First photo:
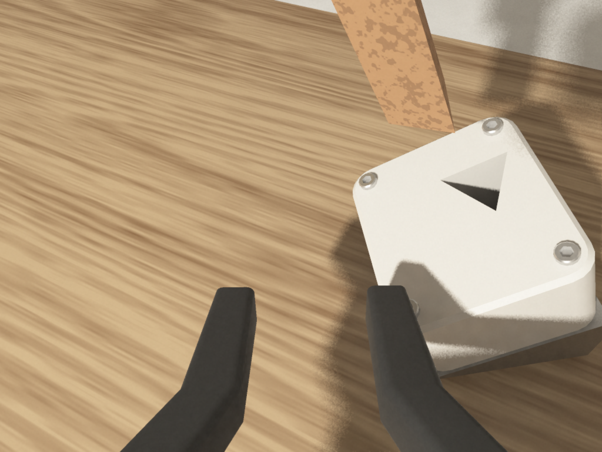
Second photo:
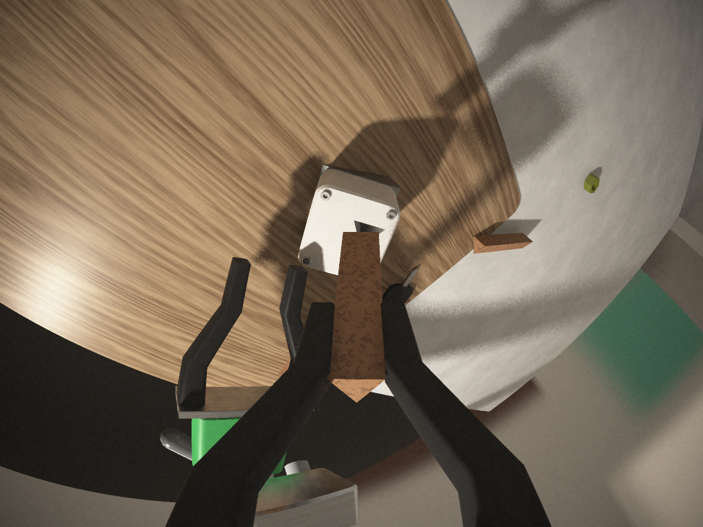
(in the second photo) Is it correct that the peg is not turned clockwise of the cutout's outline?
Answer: Yes
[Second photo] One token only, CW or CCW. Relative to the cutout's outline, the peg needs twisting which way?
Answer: CW
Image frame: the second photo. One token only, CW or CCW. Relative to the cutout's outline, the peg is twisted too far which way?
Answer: CCW
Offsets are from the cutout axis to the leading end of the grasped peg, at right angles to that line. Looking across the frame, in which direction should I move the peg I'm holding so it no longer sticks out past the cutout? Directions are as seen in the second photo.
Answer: To the right.
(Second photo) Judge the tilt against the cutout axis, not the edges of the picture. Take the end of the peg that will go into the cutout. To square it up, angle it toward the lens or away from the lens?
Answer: Away from the lens
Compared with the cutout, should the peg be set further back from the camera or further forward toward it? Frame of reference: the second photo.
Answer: Further back
